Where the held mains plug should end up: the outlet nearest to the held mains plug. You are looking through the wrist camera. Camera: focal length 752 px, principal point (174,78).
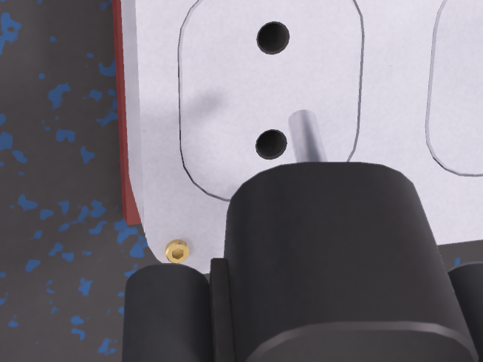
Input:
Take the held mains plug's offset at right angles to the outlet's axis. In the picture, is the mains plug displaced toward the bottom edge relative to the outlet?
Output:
Yes
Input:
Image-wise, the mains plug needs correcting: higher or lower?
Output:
Higher
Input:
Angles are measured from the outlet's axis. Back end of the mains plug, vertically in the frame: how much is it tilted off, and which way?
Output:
19°, down
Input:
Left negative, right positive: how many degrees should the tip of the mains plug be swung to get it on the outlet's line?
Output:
-9°
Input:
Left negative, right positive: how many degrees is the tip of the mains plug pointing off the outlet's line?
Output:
9°
